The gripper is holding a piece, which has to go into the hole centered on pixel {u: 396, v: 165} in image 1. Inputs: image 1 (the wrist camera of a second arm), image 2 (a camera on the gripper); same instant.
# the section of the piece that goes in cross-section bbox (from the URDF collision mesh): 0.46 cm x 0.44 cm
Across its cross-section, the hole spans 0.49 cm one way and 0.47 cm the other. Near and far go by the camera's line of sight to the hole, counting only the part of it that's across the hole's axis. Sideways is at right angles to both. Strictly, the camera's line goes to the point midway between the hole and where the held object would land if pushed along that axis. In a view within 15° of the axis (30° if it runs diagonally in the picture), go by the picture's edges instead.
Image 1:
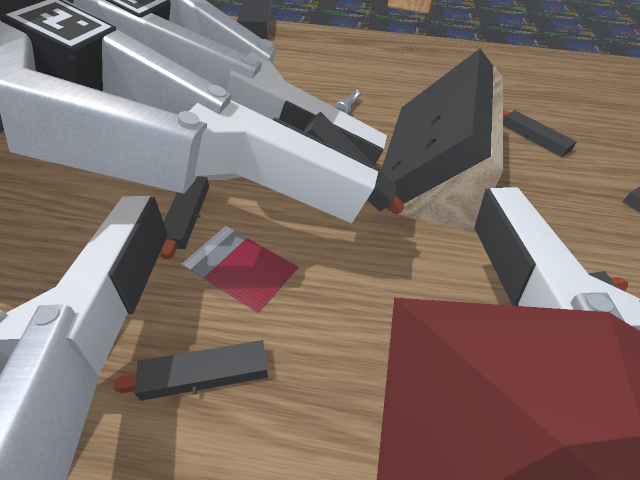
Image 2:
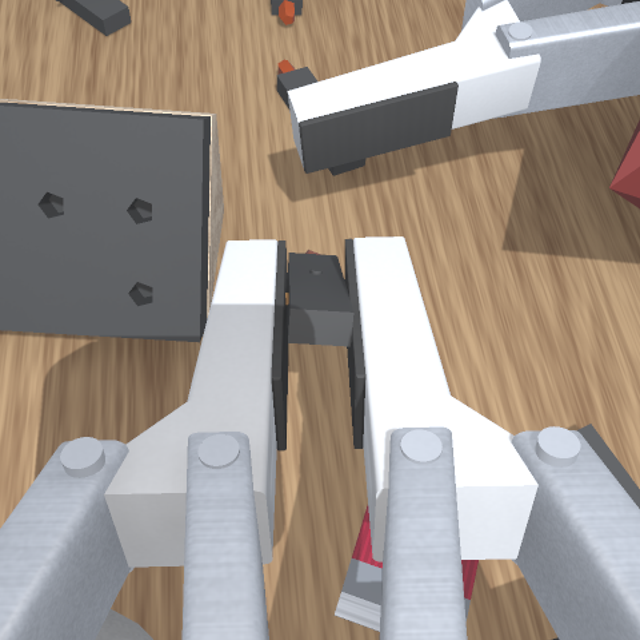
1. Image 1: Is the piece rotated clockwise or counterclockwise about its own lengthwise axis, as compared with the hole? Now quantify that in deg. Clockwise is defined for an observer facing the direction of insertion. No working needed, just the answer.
Clockwise, 1 degree
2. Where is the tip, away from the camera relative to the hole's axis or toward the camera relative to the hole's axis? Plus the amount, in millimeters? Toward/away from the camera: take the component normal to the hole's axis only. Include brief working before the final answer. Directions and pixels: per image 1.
Image 1: tip at [400, 210], hole at [396, 165]
Image 2: tip at [311, 259], hole at [141, 294]
Let g be the gap along the axis, d the offset away from image 1's camera, and s the offset to the right in image 1
s ≈ -9.6 mm
In image 1 it looks -11.1 mm out along the axis: 0.94 g + 0.35 d + 0.01 s = -11.1
In image 2 it looks -24.2 mm out along the axis: 0.36 g + 0.86 d - 0.35 s = -24.2
Solving: g = 0.3 mm, d = -32.2 mm
Answer: Toward, 32.2 mm
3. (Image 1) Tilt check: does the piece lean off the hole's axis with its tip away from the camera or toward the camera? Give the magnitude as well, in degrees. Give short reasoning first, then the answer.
If it were straight, the piece would be seen about 65° from end-on
It's seen about 63° from end-on
Its tail end leans 65 - 63 = 2° toward the camera, so its tip points away from the camera
Answer: Away, 2 degrees
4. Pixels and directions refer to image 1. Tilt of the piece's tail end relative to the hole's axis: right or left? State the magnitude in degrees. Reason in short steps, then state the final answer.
Tip at [400, 210]
30 mm back along its center line: [332, 146]
If it were straight, that would be at [333, 144]
The difference has a component of 1.7 px left
At about 3.52 px/mm, that's 1.7 / 3.52 = 0.5 mm
Its tail end leans asin(0.5 / 30) = 1° that way, so its tip points right
Answer: Left, 1 degree
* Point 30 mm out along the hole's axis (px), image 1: [341, 108]
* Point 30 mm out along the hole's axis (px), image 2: [97, 351]
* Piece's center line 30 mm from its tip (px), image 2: [317, 308]
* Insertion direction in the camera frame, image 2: [0.00, -0.33, 0.94]
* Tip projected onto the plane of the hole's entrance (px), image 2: [311, 259]
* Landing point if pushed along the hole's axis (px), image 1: [400, 210]
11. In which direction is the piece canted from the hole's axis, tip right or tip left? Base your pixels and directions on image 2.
Left
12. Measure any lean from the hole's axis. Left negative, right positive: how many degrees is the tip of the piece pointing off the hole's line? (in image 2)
-2°
